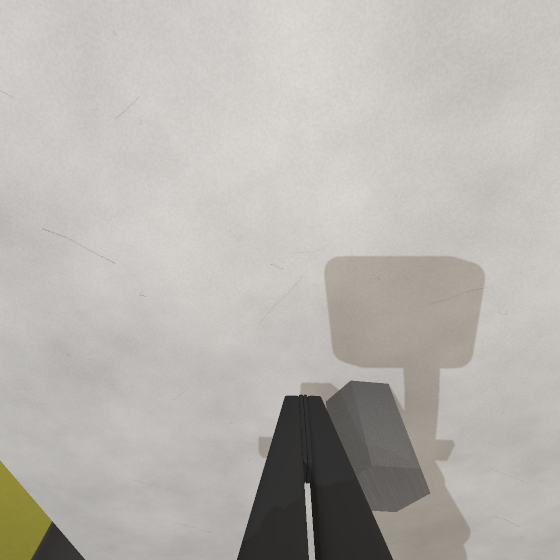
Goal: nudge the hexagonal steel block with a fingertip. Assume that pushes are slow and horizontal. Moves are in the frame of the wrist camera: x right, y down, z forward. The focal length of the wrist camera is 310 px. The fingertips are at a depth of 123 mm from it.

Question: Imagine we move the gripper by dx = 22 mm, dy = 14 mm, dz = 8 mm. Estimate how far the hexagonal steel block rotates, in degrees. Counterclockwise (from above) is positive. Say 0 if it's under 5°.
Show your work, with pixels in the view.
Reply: The push goes from [302, 405] to [353, 431].
In the view, it goes mostly right.
The center of mass is at [371, 442].
The push's line passes through the center of mass.
Pushing right, through the center of mass, slides it with almost no turn.
Answer: 0

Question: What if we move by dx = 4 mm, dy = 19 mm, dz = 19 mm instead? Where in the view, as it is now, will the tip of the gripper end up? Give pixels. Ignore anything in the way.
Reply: [307, 429]

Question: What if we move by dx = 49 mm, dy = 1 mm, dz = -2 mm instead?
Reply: [428, 410]
